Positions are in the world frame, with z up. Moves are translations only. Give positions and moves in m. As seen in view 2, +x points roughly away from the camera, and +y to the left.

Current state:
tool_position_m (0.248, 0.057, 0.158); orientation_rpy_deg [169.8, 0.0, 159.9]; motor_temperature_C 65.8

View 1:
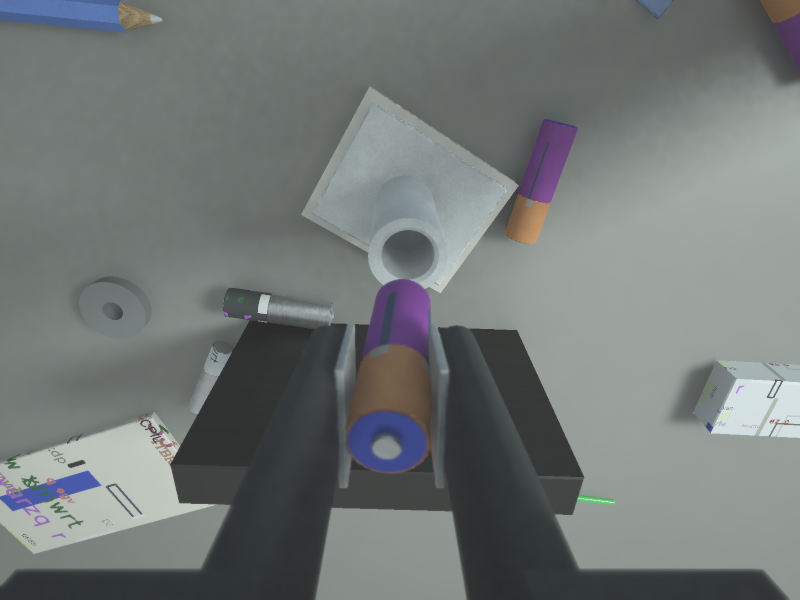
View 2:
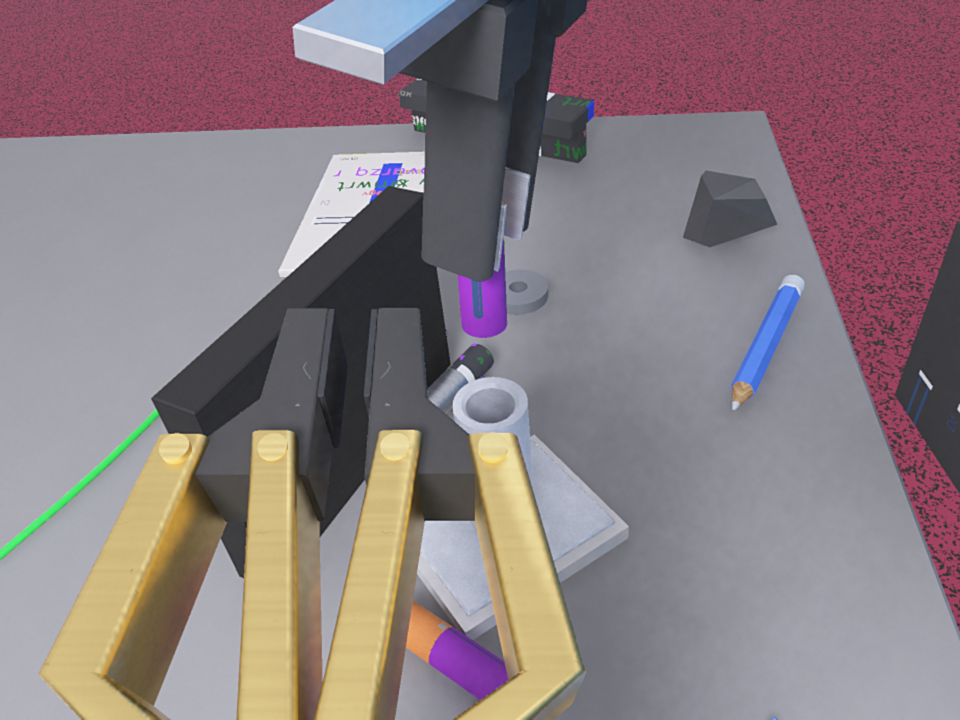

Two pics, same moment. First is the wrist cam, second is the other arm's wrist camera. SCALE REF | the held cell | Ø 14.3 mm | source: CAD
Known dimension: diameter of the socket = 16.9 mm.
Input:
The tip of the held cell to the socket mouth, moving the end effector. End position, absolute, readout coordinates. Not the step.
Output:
(0.246, 0.058, 0.126)

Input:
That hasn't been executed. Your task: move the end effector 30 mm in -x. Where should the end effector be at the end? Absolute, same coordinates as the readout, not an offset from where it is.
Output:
(0.218, 0.057, 0.158)
